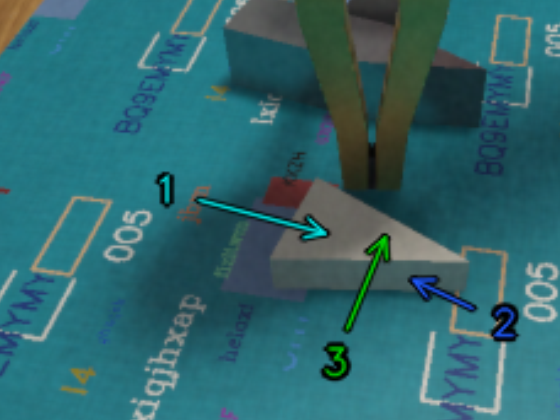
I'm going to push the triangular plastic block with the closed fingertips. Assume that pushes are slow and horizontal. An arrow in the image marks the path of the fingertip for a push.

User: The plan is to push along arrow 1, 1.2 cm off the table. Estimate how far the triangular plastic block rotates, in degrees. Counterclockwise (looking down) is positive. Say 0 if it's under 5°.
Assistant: 0
